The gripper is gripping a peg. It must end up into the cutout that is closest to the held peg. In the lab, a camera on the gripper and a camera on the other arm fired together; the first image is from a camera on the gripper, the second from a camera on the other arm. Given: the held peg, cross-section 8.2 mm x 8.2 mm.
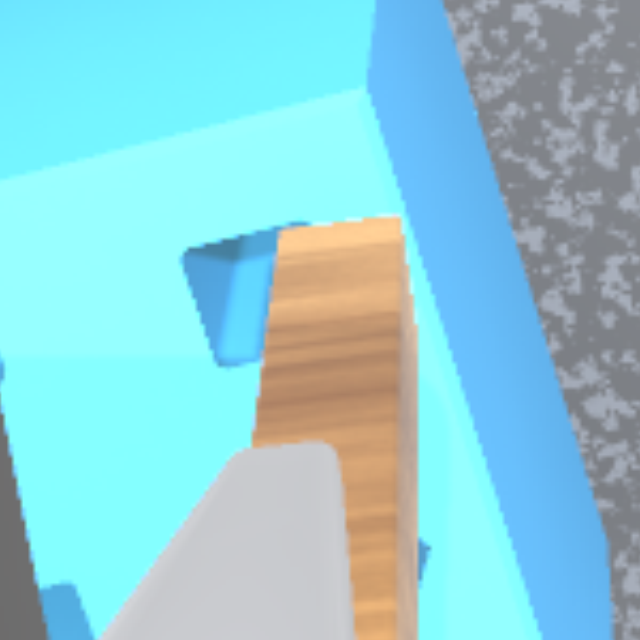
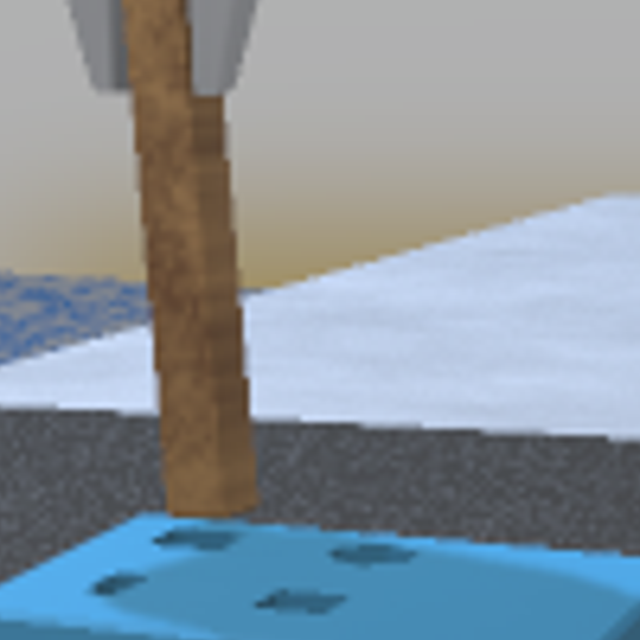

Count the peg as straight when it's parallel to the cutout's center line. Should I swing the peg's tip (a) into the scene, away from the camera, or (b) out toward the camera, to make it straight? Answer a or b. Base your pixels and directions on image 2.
a
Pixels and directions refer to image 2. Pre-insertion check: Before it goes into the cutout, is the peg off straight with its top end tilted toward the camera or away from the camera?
Its top end is tilted 6° away from the camera.
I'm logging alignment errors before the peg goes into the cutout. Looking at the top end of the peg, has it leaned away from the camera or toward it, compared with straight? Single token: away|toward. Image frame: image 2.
away
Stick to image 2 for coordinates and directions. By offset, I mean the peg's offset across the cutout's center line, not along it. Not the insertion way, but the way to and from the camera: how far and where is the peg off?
6 mm too far from the camera
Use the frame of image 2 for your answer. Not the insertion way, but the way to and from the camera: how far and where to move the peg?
6 mm closer to the camera
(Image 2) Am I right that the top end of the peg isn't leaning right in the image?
Yes
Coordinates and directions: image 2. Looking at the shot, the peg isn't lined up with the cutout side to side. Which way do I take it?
Left
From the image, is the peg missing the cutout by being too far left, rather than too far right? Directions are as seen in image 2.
No
